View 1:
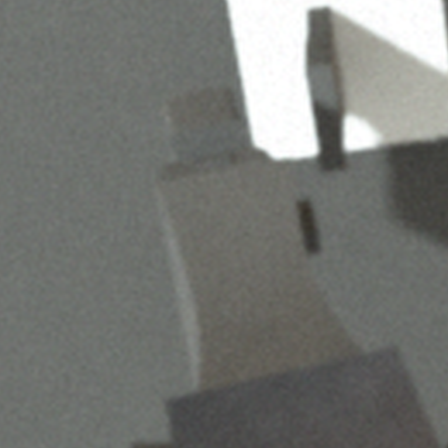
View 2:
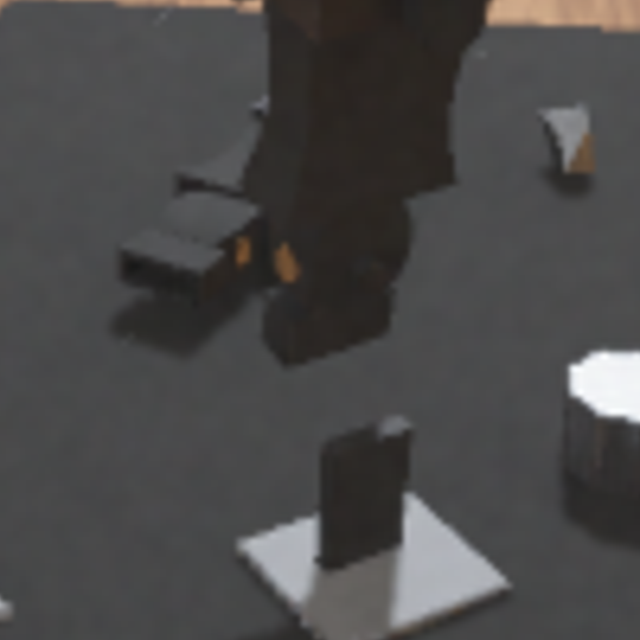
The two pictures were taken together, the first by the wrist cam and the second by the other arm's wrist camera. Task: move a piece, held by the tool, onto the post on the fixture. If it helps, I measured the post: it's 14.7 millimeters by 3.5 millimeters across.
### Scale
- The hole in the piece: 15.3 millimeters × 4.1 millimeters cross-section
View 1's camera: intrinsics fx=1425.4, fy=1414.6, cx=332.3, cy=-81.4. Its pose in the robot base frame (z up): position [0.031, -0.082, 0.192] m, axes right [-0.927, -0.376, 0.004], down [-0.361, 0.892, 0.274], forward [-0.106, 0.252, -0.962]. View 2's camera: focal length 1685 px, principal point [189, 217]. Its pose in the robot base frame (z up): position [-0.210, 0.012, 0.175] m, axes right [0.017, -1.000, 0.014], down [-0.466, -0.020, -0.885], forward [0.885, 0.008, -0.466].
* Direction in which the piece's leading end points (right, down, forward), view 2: [-0.06, 0.77, 0.63]
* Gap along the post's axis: 9.5 mm
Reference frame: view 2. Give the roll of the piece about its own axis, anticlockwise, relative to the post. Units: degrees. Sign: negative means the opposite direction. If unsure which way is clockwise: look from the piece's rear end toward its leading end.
-1
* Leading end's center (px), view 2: [324, 337]
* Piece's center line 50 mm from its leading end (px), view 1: [277, 419]
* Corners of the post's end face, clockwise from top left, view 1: [302, 68], [330, 64], [347, 169], [320, 173]
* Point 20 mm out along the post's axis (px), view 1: [325, 191]
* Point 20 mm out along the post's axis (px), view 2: [376, 323]
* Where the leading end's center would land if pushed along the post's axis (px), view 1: [213, 129]
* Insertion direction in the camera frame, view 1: [0.00, -0.27, 0.96]
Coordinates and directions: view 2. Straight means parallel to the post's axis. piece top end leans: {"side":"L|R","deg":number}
{"side":"R","deg":4}
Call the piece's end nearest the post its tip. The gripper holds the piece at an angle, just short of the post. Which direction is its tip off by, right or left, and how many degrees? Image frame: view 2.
Left, 4 degrees
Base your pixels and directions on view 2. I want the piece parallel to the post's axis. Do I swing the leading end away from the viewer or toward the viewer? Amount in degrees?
Toward, 11°
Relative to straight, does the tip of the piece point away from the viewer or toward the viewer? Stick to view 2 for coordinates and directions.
away
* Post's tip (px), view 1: [325, 119]
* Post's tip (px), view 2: [367, 434]
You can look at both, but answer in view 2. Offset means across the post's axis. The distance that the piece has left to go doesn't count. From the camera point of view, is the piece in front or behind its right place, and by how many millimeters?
Behind, 11.8 mm
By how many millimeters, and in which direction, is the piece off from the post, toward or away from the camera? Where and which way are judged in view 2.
11.8 mm away from the camera
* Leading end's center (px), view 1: [207, 161]
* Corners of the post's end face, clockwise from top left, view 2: [321, 442], [399, 415], [413, 427], [334, 454]
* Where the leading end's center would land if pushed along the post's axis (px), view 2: [321, 388]
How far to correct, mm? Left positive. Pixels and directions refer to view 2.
-7.8 mm
